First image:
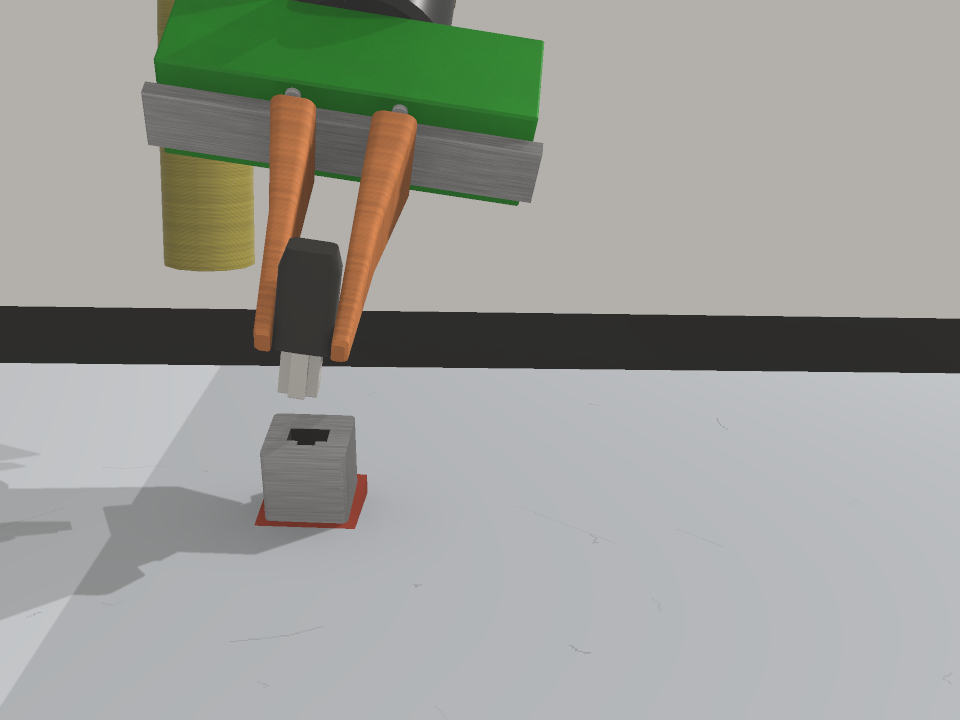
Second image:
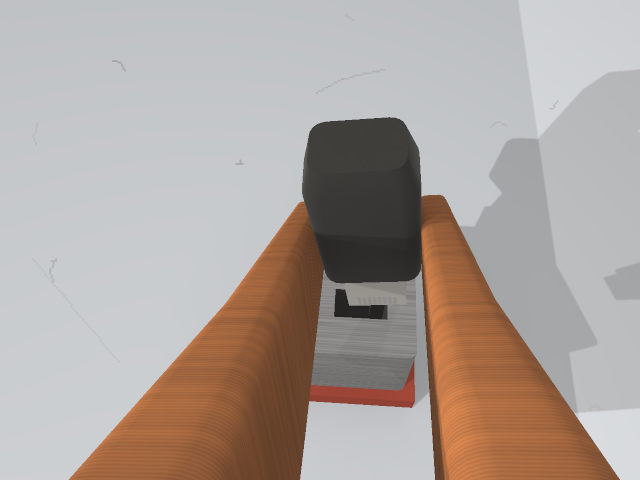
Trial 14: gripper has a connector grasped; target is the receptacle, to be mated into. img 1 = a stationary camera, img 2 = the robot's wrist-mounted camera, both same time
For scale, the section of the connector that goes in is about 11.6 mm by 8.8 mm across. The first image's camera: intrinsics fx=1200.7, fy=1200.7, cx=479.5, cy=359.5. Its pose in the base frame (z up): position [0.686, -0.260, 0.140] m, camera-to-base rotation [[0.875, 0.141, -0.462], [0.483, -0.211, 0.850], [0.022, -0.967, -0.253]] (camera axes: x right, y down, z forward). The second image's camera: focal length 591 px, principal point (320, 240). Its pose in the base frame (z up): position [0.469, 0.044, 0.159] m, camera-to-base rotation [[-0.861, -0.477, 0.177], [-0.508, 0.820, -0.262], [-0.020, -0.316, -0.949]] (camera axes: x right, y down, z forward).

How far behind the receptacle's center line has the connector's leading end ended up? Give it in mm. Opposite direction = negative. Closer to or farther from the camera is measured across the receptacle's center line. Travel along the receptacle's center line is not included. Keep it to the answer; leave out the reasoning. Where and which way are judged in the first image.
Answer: +3.7
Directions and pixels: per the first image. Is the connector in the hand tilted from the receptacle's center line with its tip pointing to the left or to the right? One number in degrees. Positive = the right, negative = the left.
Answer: -8
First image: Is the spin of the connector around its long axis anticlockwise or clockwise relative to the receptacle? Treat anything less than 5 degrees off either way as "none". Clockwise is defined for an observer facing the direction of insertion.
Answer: none
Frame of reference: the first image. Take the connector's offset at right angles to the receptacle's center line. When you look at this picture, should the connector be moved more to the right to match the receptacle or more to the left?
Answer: right
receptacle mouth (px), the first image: (308, 434)
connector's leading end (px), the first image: (298, 390)
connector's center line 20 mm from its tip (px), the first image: (304, 330)
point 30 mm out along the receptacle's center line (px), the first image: (303, 345)
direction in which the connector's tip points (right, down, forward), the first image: [-0.15, 0.88, 0.45]
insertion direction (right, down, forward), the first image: [-0.01, 0.89, 0.46]
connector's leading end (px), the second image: (377, 290)
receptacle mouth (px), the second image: (361, 304)
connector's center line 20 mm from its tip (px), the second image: (370, 241)
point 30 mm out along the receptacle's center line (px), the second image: (369, 234)
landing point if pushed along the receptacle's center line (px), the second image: (372, 317)
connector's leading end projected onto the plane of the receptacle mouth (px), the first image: (301, 429)
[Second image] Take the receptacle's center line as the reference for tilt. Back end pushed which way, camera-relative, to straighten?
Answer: Away from the camera.
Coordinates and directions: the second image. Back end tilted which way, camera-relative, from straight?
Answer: Toward the camera.
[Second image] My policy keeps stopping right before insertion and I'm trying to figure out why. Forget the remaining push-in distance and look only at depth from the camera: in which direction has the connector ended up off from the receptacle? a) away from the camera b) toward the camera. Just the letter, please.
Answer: b
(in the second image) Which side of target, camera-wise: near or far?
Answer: Near.
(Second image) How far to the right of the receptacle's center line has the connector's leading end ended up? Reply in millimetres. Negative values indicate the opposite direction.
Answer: +3.1
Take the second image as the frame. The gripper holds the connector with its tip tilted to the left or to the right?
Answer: The tip is tilted to the right.
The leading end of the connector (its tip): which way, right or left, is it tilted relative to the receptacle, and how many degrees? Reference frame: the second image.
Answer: Right, 8°
